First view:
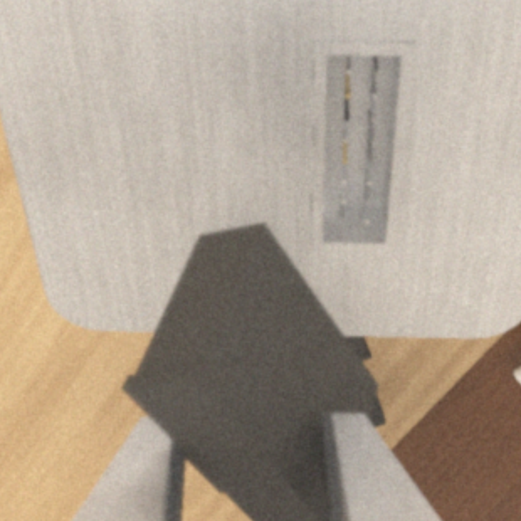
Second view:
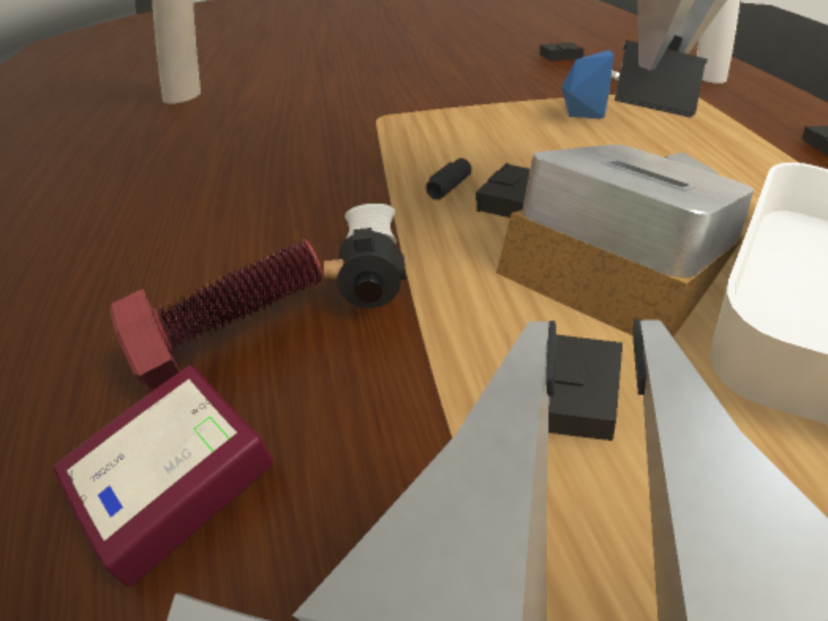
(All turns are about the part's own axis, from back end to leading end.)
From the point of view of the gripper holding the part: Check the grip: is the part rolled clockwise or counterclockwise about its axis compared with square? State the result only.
Counterclockwise
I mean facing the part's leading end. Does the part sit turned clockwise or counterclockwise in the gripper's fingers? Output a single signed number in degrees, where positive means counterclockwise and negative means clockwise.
-31.2
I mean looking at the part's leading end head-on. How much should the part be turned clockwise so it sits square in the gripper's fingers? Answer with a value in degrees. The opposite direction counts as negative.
-31.2
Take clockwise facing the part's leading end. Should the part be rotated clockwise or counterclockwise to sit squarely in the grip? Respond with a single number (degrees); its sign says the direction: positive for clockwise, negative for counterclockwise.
-31.2
